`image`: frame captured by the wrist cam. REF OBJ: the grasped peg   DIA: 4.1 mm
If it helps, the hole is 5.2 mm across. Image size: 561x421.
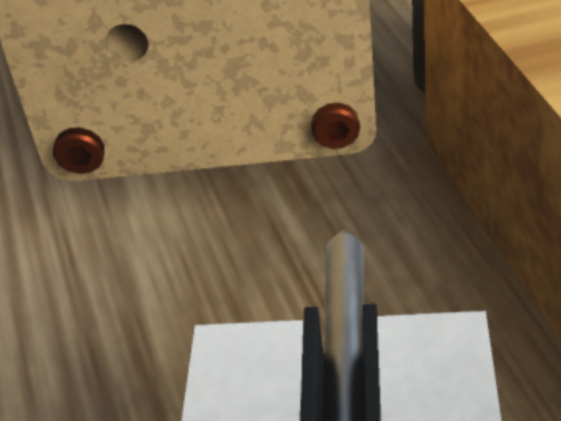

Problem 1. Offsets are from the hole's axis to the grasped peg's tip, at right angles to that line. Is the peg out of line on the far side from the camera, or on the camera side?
On the far side from the camera, 5 mm.
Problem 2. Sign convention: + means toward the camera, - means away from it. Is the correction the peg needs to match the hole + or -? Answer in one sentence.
The correction is +.
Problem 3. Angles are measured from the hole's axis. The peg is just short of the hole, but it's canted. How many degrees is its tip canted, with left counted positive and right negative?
-4.6°
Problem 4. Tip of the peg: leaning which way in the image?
Right
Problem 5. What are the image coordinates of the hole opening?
[127, 42]
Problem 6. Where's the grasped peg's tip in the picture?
[344, 234]
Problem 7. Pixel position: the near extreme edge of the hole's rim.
[125, 24]
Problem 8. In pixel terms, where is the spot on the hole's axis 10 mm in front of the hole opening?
[121, 87]
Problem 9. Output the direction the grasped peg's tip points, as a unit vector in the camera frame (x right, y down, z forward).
[-0.03, -0.69, 0.72]
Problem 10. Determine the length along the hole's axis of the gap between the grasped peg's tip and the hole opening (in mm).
30 mm
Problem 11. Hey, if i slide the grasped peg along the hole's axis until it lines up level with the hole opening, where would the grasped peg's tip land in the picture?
[325, 83]
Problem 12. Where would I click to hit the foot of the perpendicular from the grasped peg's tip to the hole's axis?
[106, 196]
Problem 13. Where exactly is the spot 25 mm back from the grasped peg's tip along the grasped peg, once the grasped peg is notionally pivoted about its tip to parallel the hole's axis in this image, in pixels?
[366, 412]
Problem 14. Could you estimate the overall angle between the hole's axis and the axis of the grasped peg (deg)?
4.6°
